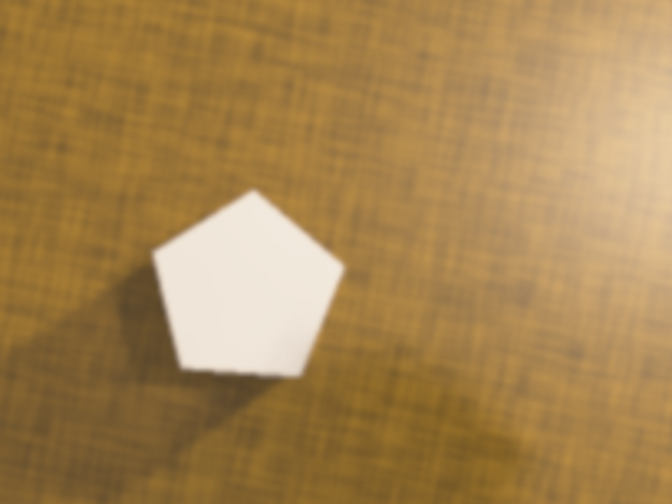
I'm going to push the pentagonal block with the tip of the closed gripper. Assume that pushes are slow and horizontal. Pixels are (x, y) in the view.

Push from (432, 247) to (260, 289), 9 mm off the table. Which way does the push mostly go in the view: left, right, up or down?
left

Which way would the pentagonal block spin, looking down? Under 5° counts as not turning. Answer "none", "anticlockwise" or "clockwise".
none
